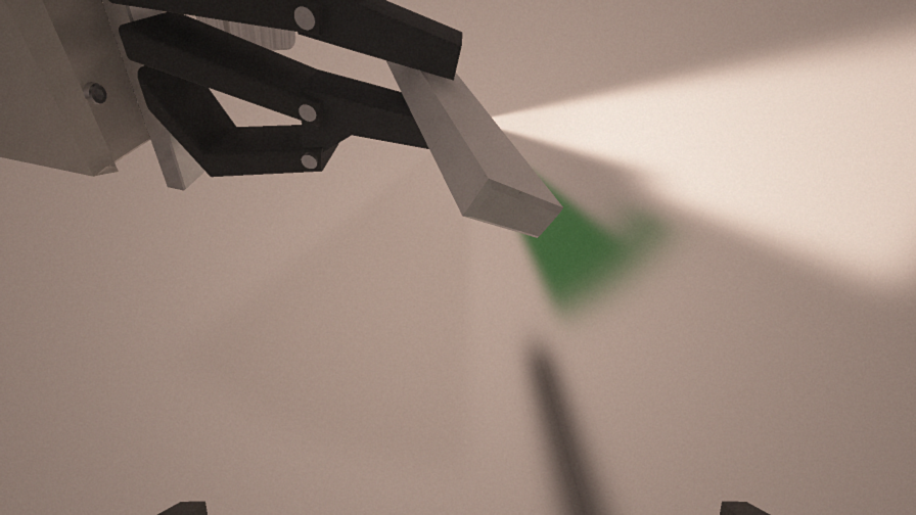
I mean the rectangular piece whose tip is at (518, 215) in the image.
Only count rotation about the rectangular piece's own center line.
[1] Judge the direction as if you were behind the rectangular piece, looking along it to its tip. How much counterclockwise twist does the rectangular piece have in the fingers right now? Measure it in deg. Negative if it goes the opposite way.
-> +17

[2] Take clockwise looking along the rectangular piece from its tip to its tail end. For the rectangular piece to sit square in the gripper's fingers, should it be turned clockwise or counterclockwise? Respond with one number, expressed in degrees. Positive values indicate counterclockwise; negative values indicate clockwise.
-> +17

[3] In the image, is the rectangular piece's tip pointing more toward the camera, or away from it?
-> Toward
